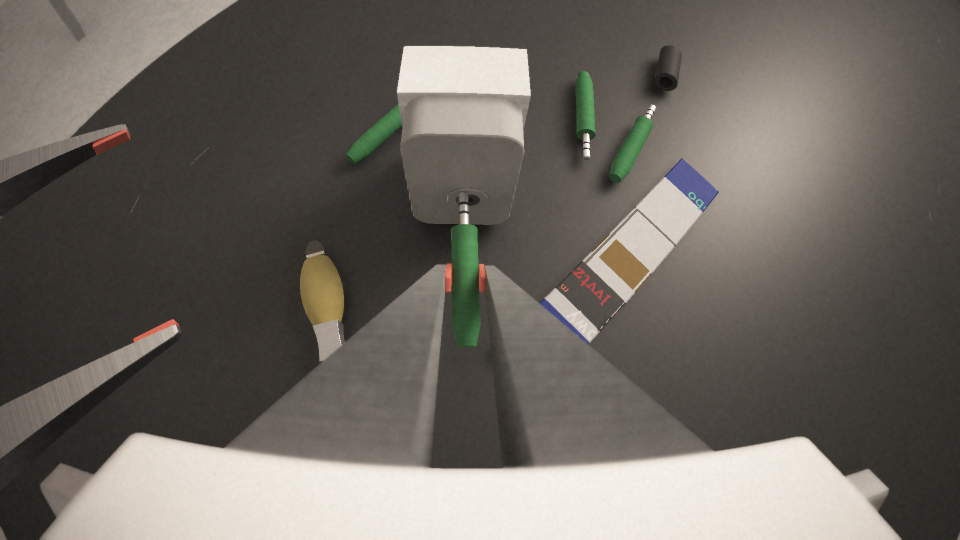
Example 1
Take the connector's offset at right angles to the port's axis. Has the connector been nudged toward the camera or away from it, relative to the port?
Toward it

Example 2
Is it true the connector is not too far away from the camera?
Yes

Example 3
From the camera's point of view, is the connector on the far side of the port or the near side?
The near side

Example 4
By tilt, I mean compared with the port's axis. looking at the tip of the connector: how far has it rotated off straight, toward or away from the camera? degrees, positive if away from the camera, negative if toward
-3°

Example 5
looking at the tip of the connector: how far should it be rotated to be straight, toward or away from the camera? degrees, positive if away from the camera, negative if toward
+3°

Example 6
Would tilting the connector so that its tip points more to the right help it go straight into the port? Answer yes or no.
yes

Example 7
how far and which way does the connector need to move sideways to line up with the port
1.7 mm right

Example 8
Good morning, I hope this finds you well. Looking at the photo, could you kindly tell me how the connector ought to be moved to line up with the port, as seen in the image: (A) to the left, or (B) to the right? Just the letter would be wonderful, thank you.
B

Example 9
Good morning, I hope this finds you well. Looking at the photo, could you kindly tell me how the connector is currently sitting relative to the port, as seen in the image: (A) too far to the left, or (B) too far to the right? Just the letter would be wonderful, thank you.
A
